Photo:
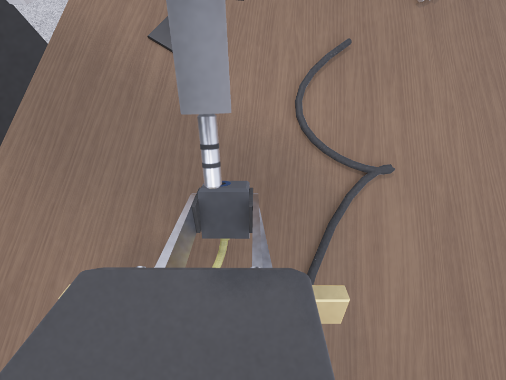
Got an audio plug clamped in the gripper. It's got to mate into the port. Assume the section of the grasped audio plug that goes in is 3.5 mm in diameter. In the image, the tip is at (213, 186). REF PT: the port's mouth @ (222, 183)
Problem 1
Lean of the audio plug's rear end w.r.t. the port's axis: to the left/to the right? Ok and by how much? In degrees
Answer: Left, 1°
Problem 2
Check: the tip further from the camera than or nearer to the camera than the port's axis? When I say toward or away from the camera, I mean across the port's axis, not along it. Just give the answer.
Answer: Nearer
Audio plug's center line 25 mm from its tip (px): (200, 42)
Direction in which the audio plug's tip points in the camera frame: [0.02, 0.94, 0.34]
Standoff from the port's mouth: 25.5 mm
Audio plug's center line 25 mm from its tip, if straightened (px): (203, 42)
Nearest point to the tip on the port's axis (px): (219, 137)
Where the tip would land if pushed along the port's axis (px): (220, 286)
